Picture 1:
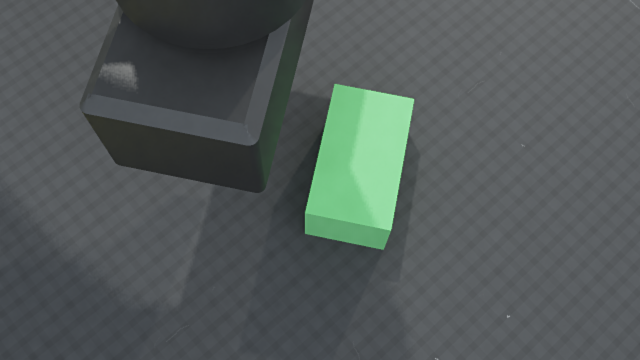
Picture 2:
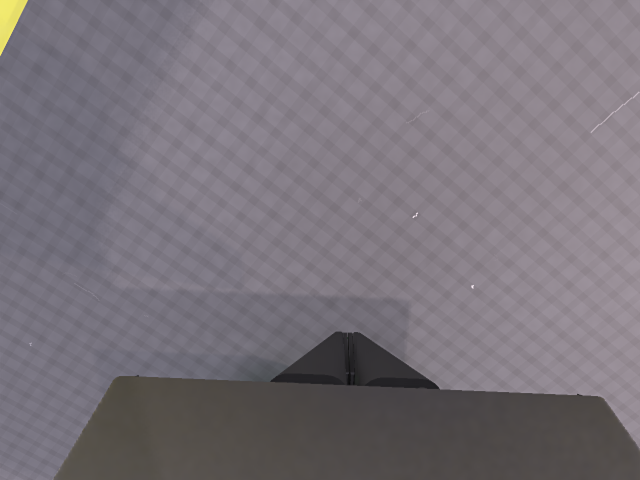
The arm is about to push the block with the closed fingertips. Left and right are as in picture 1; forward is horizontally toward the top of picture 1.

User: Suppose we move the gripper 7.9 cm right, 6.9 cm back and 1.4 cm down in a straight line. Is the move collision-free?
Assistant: No.
